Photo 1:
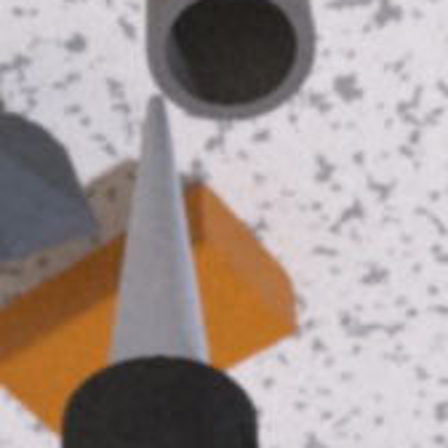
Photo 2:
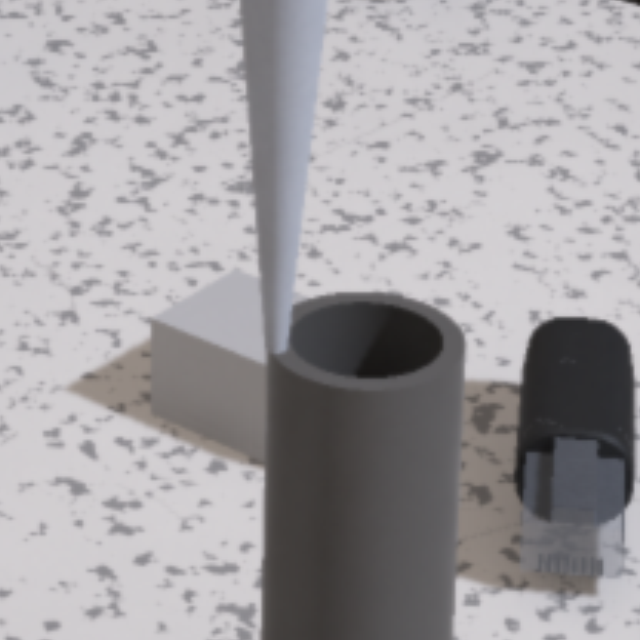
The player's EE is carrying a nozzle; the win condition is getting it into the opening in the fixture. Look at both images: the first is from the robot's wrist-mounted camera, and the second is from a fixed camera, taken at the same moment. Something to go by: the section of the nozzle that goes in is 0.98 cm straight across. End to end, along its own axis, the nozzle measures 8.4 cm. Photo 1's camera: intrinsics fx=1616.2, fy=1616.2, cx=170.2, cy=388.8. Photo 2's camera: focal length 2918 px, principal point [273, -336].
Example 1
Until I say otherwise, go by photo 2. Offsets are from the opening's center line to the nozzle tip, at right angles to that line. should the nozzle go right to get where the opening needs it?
yes
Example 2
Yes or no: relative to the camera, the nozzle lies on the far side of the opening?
No
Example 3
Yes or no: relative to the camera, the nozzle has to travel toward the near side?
No
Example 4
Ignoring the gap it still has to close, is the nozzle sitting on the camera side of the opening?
Yes
